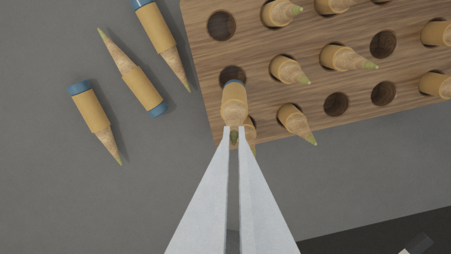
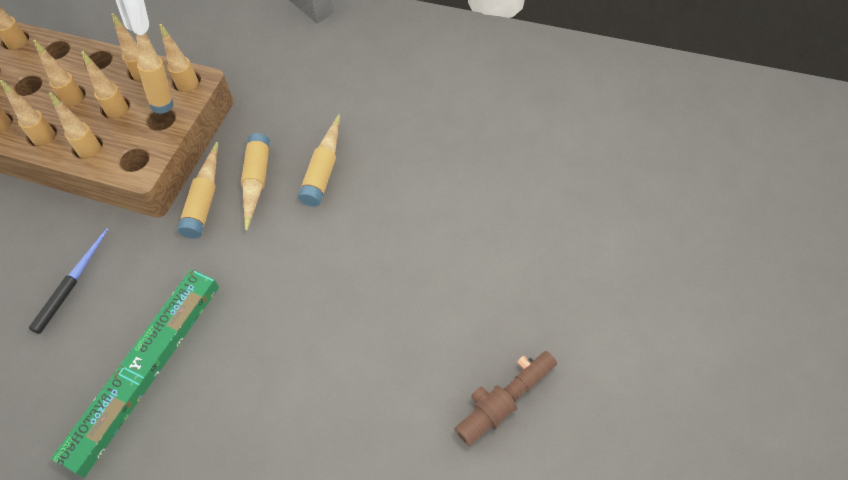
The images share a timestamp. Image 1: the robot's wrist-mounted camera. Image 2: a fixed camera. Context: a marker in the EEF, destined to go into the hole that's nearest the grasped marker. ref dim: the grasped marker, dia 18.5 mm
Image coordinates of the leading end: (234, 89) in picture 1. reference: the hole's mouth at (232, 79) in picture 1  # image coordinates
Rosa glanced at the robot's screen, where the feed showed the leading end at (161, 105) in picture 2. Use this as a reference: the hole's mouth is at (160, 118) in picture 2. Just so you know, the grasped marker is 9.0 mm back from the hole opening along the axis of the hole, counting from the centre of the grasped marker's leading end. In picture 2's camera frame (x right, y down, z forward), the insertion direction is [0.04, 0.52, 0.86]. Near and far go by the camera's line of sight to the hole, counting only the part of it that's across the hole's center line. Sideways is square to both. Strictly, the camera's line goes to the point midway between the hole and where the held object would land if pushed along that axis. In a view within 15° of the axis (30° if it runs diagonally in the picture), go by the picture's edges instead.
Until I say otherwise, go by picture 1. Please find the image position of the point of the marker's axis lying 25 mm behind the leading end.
(234, 100)
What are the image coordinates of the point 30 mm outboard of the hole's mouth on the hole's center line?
(236, 87)
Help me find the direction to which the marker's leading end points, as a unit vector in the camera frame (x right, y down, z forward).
[0.03, -0.44, 0.90]
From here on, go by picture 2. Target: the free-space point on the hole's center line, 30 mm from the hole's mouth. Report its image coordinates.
(147, 93)
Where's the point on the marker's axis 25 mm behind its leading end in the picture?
(155, 83)
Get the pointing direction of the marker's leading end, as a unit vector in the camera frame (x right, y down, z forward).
[-0.09, 0.54, 0.83]
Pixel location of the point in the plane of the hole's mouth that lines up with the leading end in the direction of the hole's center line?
(165, 113)
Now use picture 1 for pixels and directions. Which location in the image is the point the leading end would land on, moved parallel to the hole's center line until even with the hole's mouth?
(233, 87)
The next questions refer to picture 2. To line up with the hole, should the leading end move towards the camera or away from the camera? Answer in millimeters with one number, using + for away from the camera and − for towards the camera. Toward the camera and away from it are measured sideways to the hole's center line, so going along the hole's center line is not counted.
-4
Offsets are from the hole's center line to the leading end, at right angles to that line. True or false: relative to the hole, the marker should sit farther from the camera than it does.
False
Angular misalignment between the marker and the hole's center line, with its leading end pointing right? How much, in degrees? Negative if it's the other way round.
-7.7
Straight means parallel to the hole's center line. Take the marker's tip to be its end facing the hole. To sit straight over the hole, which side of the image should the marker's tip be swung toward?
Right
